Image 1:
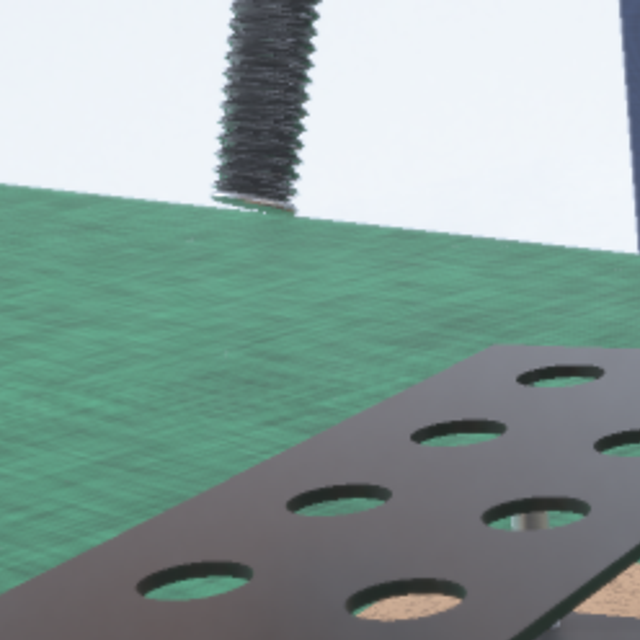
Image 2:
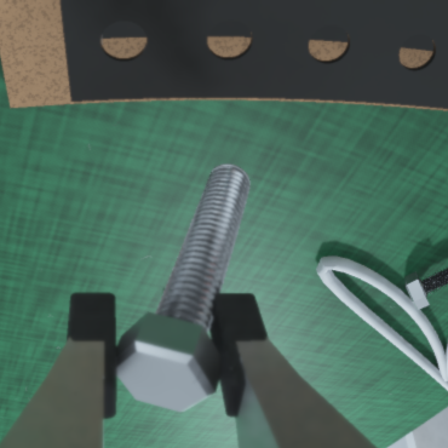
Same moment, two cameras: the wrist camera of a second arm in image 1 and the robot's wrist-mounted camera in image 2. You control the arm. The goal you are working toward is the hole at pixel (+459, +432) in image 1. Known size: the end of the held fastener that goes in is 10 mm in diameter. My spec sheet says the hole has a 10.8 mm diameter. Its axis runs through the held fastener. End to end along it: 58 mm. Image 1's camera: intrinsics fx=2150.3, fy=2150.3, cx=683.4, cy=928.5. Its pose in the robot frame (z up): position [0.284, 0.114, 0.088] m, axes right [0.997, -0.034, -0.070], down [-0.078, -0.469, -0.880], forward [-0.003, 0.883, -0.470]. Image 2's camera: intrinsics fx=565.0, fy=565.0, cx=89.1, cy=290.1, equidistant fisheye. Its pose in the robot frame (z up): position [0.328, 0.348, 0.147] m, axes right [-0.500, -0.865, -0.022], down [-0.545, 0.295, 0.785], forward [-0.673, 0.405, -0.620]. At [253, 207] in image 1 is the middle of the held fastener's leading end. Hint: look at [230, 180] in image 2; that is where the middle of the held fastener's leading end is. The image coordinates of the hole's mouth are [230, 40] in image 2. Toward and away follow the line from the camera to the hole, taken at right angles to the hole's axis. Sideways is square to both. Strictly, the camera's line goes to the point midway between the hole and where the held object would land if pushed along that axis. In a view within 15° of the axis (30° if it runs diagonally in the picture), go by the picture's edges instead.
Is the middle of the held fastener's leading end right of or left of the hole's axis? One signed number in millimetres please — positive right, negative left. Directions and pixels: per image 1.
-19
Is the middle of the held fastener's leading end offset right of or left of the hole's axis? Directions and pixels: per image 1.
Left
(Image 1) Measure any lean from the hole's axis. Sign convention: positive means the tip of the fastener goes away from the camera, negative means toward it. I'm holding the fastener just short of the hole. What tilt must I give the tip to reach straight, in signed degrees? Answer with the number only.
14
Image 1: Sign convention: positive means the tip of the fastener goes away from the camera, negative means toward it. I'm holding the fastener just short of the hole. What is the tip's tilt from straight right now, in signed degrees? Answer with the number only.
-14
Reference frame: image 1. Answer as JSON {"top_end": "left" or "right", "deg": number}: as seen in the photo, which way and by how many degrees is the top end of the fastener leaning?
{"top_end": "right", "deg": 15}
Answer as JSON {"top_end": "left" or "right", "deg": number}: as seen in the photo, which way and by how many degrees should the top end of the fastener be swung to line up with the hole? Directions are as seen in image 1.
{"top_end": "left", "deg": 15}
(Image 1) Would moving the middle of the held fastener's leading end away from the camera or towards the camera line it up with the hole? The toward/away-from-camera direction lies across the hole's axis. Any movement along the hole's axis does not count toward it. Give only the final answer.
Towards
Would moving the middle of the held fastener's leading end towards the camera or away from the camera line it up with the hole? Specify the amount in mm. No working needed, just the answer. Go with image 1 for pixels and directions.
Towards, 15 mm
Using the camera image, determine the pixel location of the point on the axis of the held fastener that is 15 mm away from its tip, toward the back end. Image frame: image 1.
[269, 64]
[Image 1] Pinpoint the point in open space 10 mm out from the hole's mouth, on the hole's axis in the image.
[448, 341]
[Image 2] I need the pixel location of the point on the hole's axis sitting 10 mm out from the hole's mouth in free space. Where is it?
[238, 60]
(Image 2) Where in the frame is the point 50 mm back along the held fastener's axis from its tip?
[173, 345]
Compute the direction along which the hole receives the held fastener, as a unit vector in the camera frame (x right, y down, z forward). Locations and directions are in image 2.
[0.02, -0.78, 0.62]
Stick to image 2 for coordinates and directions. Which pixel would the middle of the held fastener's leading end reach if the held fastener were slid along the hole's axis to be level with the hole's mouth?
[215, 122]
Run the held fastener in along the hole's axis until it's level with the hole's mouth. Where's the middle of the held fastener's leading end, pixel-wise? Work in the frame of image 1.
[287, 418]
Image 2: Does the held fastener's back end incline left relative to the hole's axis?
Yes
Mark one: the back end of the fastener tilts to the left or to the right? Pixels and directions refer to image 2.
left
